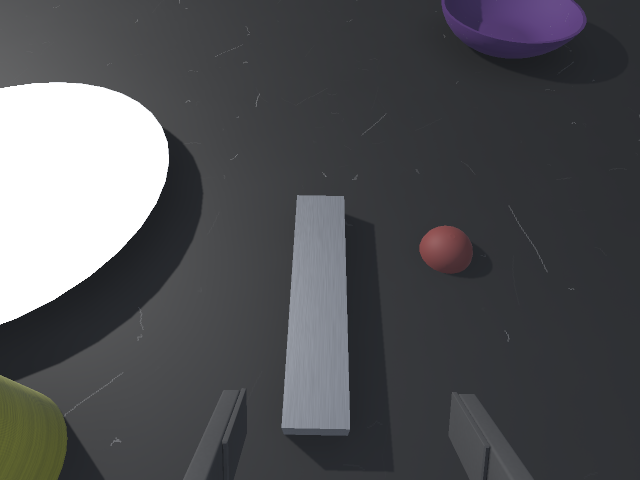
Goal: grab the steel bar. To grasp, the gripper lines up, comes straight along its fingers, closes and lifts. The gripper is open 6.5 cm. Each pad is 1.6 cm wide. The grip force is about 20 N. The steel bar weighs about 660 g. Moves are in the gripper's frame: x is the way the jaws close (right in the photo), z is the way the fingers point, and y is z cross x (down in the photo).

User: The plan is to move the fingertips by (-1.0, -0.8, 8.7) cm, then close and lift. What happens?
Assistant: The fingers miss it, and close on air.

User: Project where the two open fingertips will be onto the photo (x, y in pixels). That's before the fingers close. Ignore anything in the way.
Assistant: (258, 300) and (379, 302)

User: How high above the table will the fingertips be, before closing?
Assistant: 2.8 cm
